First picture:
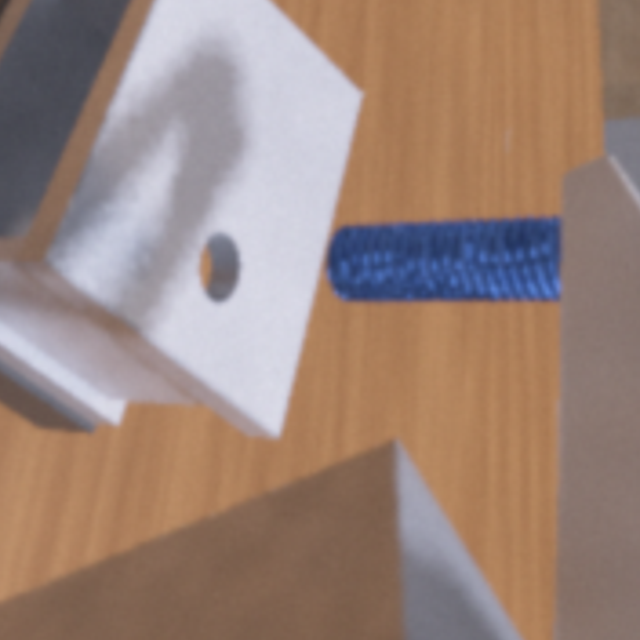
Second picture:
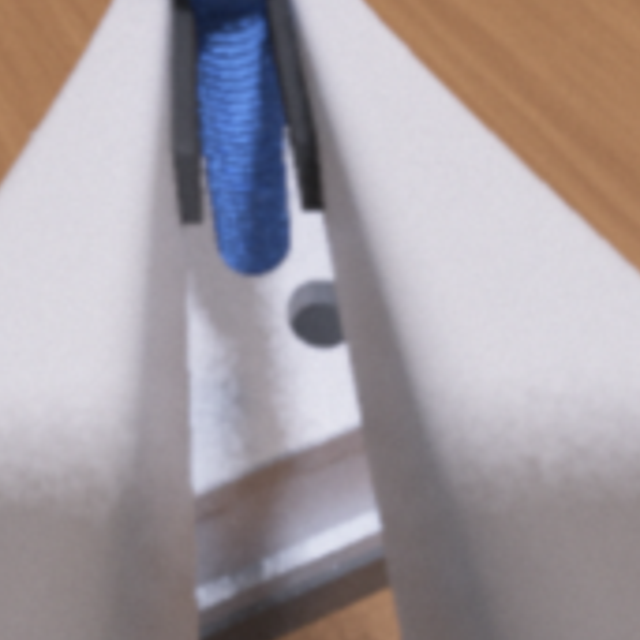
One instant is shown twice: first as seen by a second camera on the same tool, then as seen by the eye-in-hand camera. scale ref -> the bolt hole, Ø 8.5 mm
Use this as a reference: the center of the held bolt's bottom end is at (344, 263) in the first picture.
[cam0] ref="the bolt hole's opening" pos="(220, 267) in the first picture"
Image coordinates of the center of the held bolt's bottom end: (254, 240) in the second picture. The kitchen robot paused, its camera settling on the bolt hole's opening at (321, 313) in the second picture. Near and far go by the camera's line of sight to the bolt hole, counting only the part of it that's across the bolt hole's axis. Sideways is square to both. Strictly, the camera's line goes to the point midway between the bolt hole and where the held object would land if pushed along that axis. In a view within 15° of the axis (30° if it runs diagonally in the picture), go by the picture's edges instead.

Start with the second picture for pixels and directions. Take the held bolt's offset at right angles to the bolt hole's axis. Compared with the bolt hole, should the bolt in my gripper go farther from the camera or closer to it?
It should go farther from the camera.
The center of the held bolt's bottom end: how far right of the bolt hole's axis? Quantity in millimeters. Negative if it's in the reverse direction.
-7
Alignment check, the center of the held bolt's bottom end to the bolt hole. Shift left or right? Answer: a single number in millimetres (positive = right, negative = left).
7
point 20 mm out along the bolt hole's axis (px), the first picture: (335, 264)
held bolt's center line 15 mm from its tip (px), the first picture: (452, 260)
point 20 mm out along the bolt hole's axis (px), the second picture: (316, 221)
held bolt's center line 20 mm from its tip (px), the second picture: (241, 122)
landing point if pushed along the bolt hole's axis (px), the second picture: (269, 374)
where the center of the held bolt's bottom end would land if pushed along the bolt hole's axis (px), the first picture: (171, 267)
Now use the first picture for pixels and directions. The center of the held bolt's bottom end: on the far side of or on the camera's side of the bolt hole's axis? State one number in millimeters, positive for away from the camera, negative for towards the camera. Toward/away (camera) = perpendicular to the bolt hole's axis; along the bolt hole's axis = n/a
-9
